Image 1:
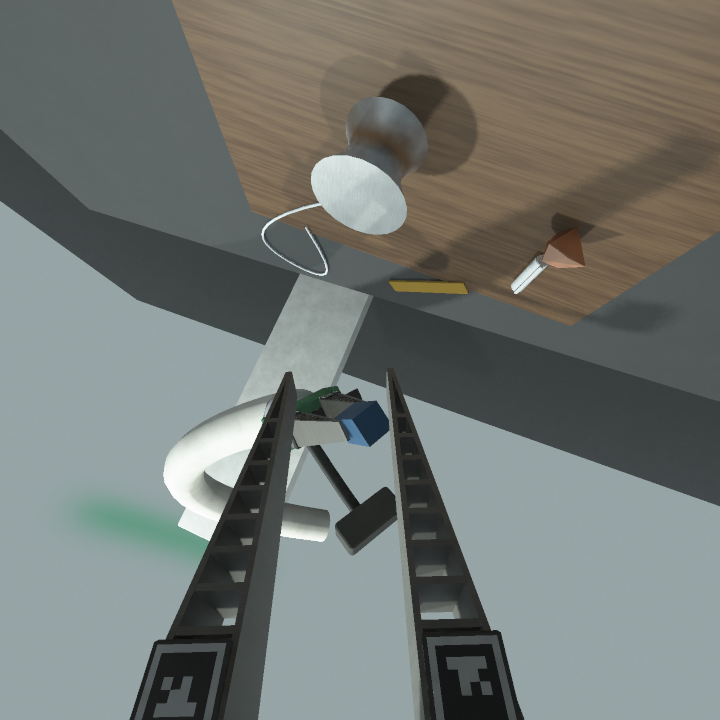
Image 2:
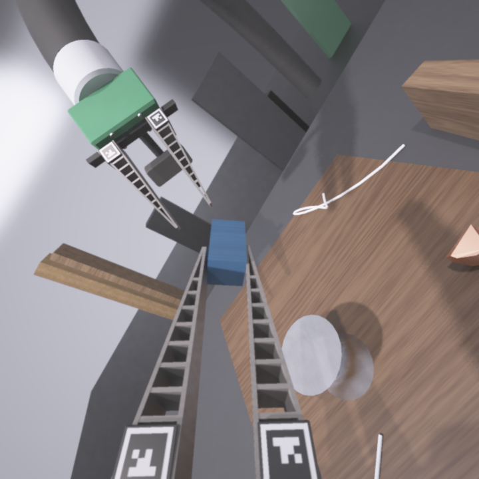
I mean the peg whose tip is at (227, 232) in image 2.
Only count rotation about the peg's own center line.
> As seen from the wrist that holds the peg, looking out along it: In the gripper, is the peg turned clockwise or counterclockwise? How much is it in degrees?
8 degrees clockwise

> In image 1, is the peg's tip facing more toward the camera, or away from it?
toward
